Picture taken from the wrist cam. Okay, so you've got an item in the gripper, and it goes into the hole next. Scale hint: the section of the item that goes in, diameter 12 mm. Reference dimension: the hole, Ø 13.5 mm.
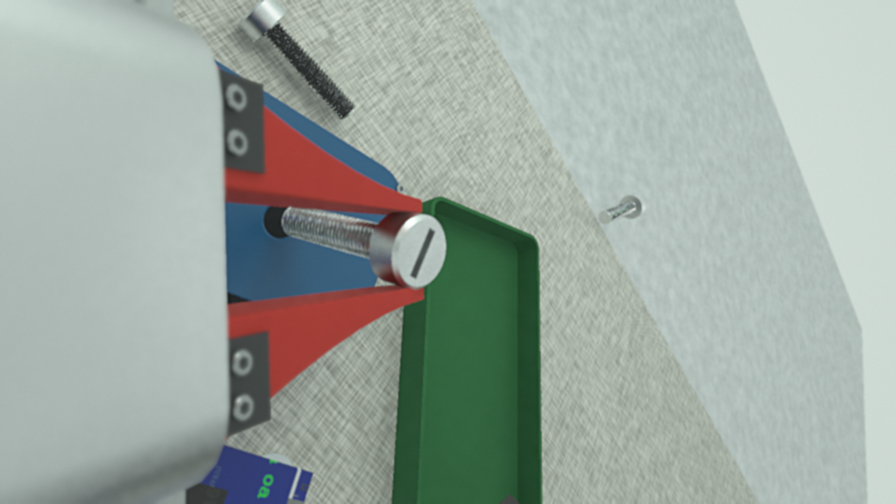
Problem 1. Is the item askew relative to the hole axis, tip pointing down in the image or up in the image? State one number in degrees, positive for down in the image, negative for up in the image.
-9
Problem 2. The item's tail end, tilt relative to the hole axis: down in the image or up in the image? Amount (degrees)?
down, 9°
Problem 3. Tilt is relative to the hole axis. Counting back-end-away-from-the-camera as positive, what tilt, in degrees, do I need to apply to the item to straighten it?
-7 degrees
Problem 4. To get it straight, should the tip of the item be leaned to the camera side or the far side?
Lean it 7° to the far side.
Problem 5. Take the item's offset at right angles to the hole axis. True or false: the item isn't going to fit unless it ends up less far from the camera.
True
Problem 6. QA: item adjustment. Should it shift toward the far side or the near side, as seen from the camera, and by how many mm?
Near side, 1.6 mm
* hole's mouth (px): (281, 221)
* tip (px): (294, 220)
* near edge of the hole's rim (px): (264, 221)
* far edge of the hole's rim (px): (297, 220)
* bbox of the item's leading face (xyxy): [280, 205, 307, 236]
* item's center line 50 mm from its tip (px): (383, 243)
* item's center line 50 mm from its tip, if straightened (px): (368, 219)
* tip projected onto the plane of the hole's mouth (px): (285, 221)
